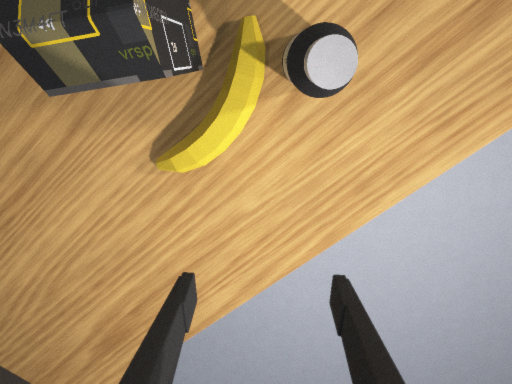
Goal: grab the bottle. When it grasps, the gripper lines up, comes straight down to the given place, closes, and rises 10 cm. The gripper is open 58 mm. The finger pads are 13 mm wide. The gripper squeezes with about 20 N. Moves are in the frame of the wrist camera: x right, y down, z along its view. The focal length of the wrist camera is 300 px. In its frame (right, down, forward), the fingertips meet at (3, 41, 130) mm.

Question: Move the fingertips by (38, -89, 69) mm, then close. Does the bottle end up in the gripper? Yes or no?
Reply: No

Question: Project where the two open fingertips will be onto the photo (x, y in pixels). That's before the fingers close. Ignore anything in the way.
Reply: (273, 119) and (361, 120)

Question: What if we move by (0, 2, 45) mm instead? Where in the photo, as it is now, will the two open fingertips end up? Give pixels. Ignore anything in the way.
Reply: (211, 266) and (311, 268)

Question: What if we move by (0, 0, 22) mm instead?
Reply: (204, 273) and (319, 275)

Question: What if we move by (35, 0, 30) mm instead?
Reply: (273, 268) and (383, 270)
